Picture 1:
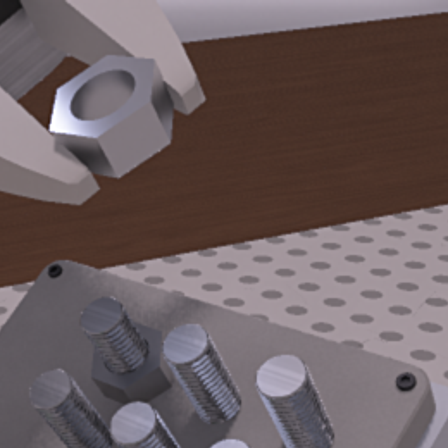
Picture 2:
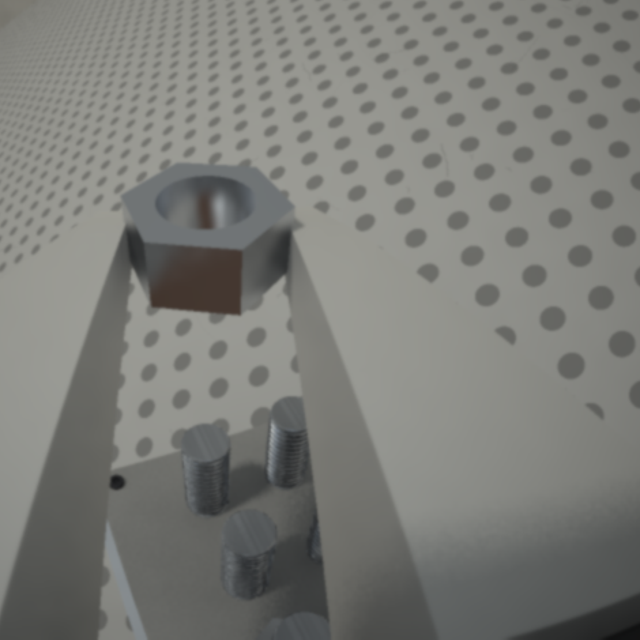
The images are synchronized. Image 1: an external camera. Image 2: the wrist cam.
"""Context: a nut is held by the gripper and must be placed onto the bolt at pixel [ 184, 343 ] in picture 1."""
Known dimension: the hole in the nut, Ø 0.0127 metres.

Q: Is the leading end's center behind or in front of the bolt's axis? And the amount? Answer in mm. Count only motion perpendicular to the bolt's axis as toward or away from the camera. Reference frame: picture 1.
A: 3.8 mm in front
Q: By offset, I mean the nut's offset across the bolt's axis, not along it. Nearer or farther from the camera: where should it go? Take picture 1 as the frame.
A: farther
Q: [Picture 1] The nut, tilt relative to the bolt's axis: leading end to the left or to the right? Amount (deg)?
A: 1 deg right
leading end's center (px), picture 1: (124, 136)
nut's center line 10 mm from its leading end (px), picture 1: (102, 95)
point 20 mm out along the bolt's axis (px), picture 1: (156, 292)
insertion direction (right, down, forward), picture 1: [0.41, 0.51, 0.75]
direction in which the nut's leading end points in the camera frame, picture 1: [0.43, 0.54, 0.73]
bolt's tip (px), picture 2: (249, 531)
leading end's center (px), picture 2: (207, 265)
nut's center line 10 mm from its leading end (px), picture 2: (206, 201)
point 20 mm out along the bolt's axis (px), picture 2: (254, 483)
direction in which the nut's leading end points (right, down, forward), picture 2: [0.02, 0.82, 0.57]
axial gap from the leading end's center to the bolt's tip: 64.9 mm
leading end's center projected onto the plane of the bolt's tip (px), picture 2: (212, 508)
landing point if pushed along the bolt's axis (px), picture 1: (225, 335)
